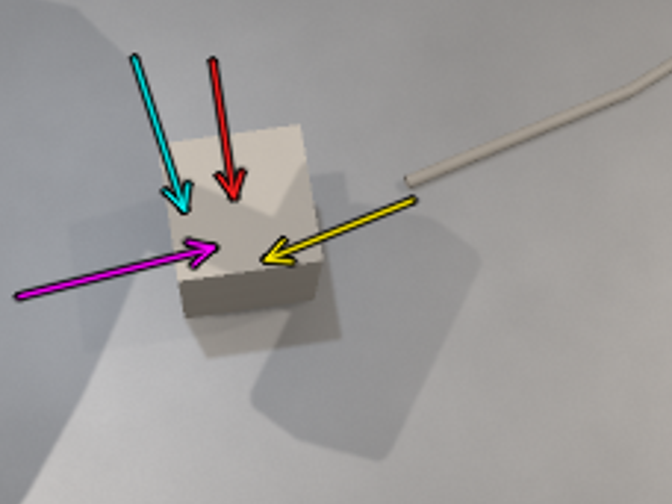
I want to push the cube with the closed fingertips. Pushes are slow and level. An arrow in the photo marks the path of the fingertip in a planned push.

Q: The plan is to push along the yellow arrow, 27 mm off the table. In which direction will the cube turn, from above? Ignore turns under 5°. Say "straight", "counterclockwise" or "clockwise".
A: clockwise
